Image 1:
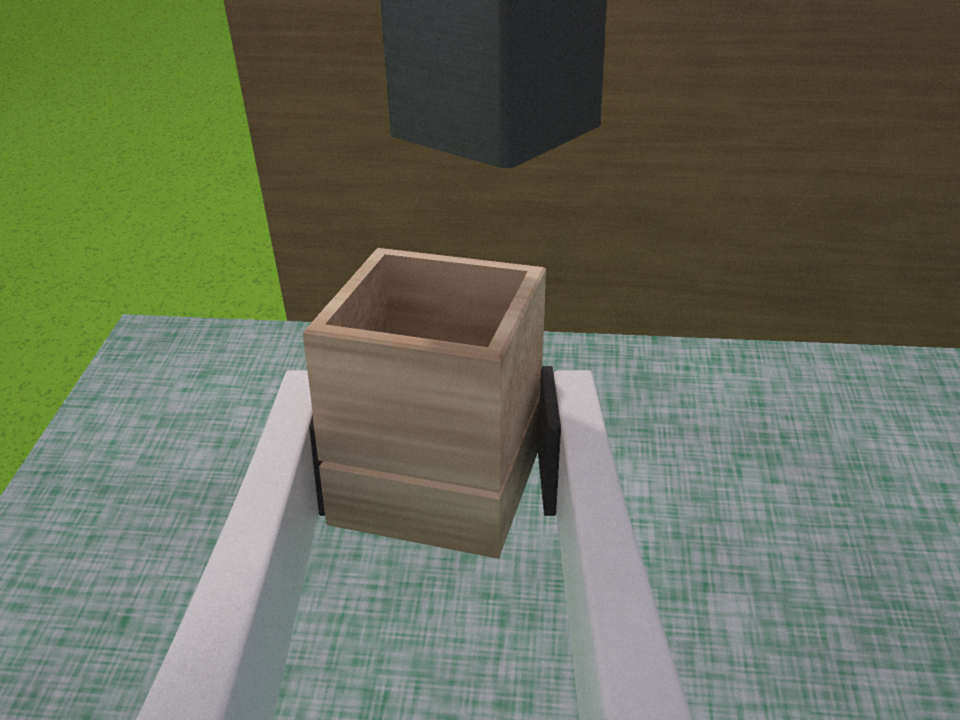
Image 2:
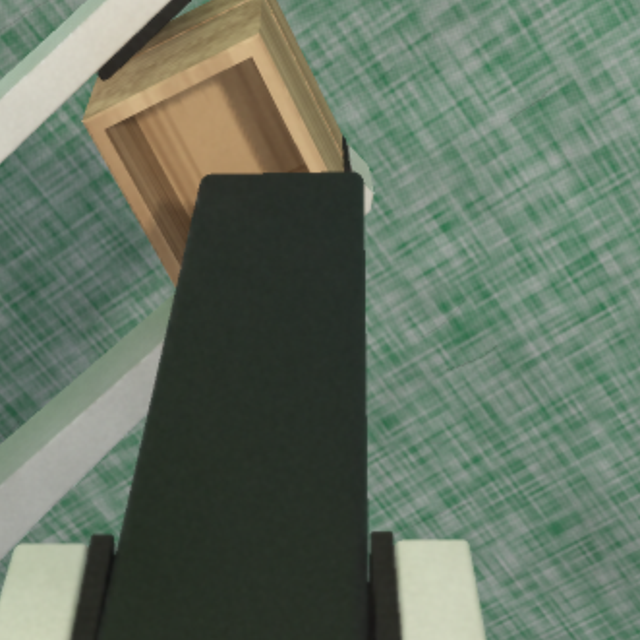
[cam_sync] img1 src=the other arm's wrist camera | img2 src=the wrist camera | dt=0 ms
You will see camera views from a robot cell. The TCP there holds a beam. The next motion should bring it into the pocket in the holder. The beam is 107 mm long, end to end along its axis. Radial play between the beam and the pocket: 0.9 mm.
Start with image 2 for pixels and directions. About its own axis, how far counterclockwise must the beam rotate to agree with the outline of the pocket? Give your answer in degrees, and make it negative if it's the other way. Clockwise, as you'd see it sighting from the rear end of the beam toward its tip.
25
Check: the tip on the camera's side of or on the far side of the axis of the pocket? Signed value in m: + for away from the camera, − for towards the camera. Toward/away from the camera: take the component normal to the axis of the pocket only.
0.0027
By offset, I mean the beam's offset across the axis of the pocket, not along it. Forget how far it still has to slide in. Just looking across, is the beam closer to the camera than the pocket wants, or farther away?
farther away
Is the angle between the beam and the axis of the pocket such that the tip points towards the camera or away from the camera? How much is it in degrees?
0°
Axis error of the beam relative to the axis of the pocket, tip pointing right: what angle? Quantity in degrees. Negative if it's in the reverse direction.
2
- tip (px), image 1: (496, 129)
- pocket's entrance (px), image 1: (431, 296)
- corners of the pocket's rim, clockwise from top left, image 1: (384, 254), (528, 271), (488, 347), (324, 324)
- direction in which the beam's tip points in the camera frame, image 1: [0.02, 0.84, 0.54]
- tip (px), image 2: (283, 250)
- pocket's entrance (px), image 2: (215, 166)
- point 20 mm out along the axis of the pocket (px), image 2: (209, 219)
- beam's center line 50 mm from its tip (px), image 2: (266, 437)
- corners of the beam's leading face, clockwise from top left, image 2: (198, 174), (364, 171), (365, 324), (207, 326)
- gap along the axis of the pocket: 0.0216 m
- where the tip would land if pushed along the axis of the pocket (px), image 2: (285, 191)
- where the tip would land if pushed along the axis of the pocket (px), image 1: (495, 280)
